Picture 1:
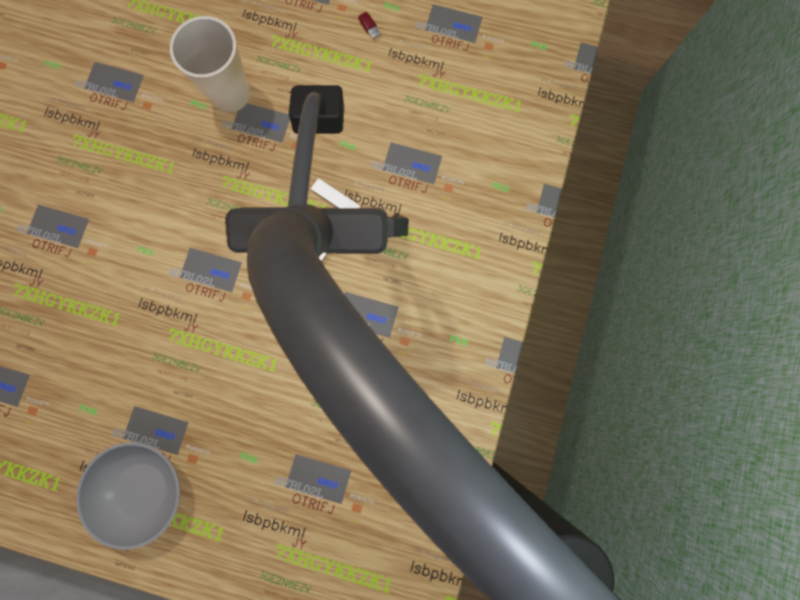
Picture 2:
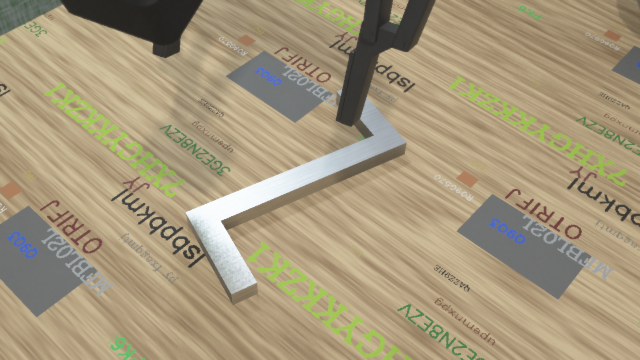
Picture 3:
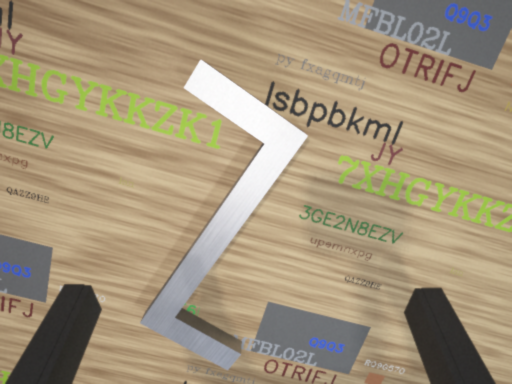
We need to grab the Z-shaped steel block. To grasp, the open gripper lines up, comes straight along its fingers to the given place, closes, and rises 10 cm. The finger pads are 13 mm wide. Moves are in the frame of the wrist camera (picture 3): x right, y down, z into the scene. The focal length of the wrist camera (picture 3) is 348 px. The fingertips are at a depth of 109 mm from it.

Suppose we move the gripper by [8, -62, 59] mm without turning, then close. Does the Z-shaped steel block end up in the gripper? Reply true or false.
false
